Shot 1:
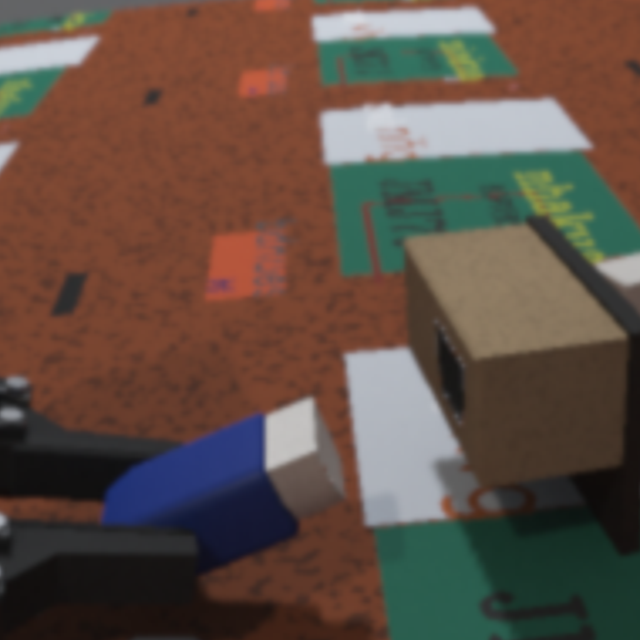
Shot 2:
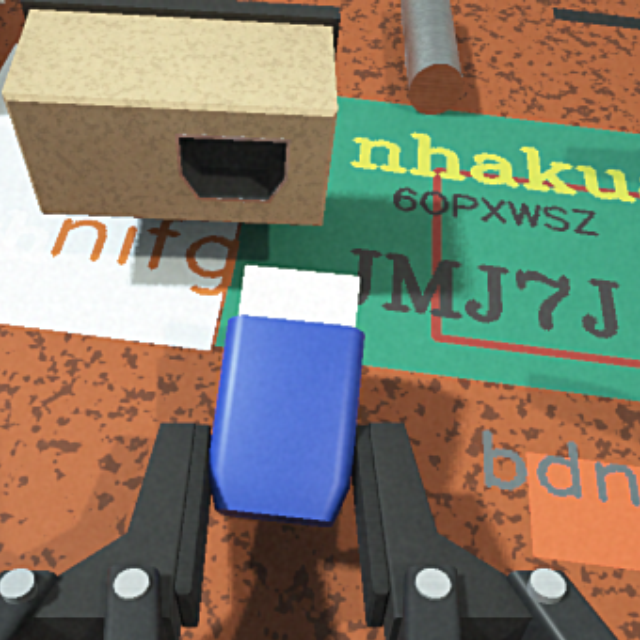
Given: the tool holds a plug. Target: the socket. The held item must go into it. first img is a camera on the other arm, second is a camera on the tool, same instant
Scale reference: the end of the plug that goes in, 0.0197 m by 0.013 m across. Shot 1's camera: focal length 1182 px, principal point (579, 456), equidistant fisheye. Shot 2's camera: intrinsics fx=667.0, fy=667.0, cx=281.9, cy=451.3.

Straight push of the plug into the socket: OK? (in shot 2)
No. Swing the plug's tail end 6° right and 19° towards the camera, pivoting on its tip. Turn it 3° clockwise, as seen from its tail end. Shift the plug 13.3 mm left and 4.2 mm towards the camera. Then guide it straight in.
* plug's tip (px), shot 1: (328, 451)
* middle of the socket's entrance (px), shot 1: (450, 376)
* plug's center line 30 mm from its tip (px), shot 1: (179, 515)
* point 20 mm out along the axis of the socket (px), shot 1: (346, 392)
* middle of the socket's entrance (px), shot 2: (233, 170)
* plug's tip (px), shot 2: (302, 286)
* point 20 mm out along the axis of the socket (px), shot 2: (229, 244)
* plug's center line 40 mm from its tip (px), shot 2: (276, 505)
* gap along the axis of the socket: 25.8 mm
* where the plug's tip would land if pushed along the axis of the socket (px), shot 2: (300, 190)
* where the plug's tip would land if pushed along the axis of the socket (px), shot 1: (469, 429)

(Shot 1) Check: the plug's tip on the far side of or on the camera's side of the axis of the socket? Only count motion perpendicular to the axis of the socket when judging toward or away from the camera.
camera's side

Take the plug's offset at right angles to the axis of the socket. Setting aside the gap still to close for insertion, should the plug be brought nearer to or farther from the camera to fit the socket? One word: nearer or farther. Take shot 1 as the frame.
farther
